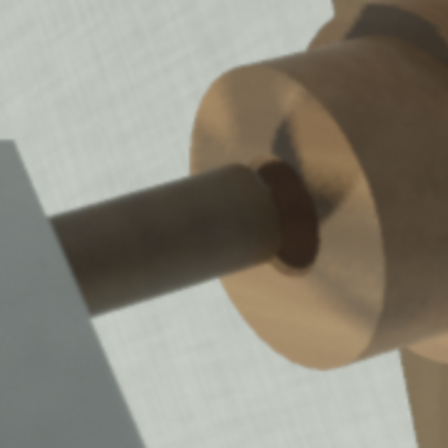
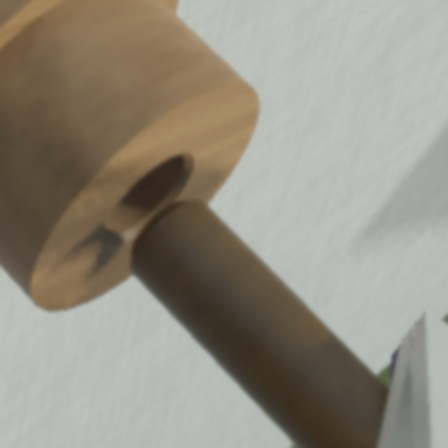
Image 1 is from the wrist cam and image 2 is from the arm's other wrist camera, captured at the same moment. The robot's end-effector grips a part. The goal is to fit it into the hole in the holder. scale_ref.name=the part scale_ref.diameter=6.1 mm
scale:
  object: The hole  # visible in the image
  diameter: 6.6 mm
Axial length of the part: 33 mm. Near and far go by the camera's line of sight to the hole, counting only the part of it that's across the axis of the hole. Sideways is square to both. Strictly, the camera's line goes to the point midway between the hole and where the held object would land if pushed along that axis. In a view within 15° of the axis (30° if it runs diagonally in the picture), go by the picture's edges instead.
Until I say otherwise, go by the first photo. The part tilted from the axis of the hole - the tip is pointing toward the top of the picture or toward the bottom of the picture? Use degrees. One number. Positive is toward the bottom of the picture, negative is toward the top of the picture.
-1.4
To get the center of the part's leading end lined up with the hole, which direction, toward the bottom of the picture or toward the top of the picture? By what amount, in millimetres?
0.6 mm down
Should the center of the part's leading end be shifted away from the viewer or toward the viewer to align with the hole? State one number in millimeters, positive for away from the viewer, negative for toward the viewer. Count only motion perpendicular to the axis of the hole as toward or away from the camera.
0.5
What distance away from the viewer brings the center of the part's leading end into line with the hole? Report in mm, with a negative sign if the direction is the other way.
0.5
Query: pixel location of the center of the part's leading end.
(259, 209)
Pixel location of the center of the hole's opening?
(280, 215)
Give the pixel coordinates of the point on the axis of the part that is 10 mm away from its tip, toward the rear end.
(120, 251)
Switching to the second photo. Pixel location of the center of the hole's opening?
(149, 199)
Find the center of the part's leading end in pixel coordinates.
(159, 228)
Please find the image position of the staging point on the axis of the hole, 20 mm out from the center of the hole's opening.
(384, 440)
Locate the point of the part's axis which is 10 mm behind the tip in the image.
(272, 345)
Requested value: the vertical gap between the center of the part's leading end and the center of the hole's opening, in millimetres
1.7
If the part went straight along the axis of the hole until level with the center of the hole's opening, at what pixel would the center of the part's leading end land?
(140, 209)
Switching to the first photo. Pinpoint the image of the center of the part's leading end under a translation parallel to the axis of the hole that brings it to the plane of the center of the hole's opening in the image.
(281, 203)
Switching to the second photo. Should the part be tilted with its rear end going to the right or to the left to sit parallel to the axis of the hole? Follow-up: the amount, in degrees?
0.0 degrees
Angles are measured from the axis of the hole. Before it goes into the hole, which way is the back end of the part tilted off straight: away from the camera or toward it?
The back end is tilted 1.6° toward the camera.
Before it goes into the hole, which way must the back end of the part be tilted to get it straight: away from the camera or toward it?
The back end must be tilted 1.6° away from the camera.
